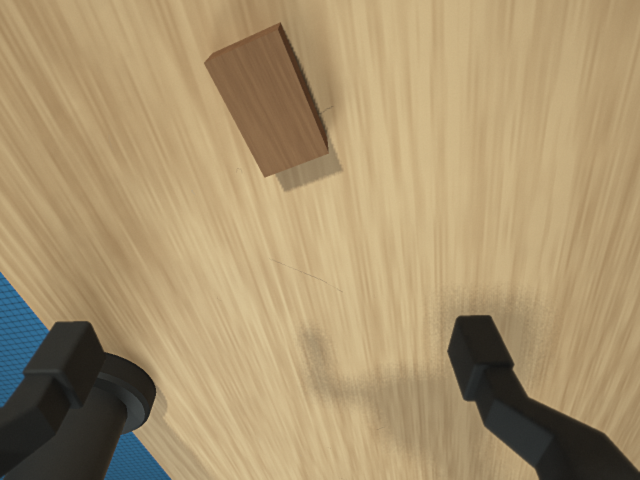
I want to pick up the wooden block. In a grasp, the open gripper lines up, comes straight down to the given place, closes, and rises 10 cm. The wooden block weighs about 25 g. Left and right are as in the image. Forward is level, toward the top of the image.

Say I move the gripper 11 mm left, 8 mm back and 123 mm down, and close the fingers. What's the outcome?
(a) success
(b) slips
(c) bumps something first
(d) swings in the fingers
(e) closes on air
b

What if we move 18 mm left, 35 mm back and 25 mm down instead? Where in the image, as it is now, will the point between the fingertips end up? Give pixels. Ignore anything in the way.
(237, 349)

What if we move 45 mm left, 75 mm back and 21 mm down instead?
(181, 420)

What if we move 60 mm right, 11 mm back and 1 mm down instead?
(484, 357)

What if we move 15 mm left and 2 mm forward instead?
(220, 332)

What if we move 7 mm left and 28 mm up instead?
(234, 436)

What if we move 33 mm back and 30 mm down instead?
(287, 333)

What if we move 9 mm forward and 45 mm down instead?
(283, 220)
